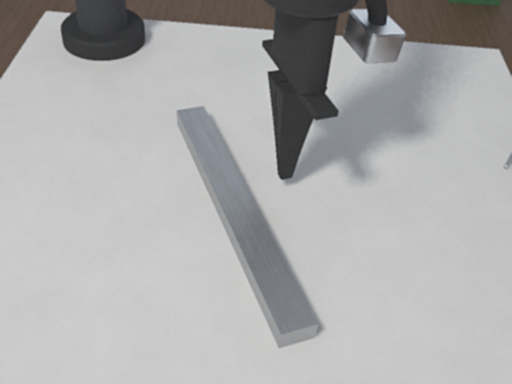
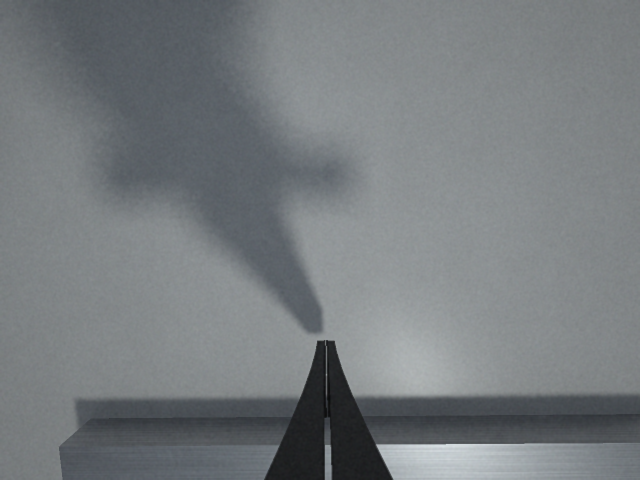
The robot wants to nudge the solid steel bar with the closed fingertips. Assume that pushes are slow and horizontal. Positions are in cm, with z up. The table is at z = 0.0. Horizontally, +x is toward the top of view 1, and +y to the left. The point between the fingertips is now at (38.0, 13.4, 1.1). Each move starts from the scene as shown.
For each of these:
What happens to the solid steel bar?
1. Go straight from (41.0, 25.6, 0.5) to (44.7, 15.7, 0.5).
It slides, and turns clockwise by about 25° (seen from above).
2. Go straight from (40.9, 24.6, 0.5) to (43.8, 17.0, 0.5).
It slides, and turns clockwise by about 20° (seen from above).
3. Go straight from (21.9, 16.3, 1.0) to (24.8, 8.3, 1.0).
It slides, and turns counterclockwise by about 25° (seen from above).
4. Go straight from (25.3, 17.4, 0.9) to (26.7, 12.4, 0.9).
It slides, and turns counterclockwise by about 15° (seen from above).
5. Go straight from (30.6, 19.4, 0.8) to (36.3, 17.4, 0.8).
It slides along with almost no turn.
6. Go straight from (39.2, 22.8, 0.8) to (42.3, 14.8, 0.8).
It slides, and turns clockwise by about 30° (seen from above).
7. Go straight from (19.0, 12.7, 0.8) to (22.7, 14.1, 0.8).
It slides along with almost no turn.
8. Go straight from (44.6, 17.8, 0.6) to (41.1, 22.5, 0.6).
It slides, and turns counterclockwise by about 15° (seen from above).
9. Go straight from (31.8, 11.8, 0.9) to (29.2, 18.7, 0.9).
It slides, and turns clockwise by about 20° (seen from above).
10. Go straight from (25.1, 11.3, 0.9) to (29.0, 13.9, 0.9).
It slides along with almost no turn.
